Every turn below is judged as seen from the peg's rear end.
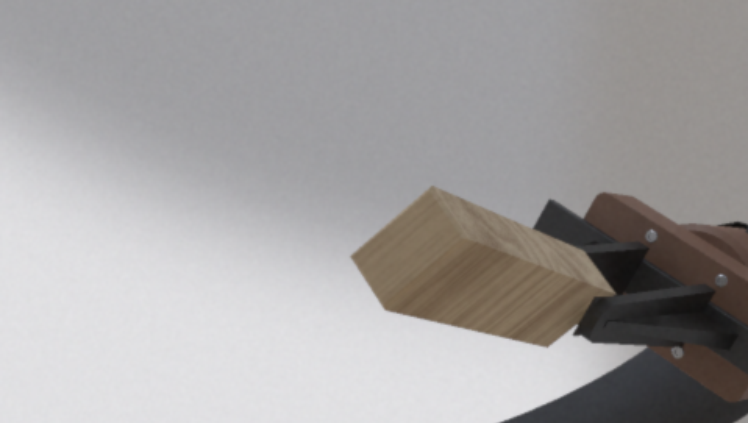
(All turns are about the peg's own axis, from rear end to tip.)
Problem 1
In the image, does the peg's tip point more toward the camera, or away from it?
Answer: toward

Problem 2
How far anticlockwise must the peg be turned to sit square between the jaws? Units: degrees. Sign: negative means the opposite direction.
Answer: -19

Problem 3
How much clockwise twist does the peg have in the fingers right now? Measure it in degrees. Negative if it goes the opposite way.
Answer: -19
